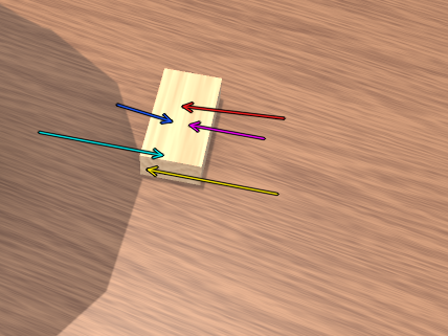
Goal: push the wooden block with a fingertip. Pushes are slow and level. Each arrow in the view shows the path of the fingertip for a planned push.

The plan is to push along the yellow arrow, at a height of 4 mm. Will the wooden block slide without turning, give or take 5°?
No
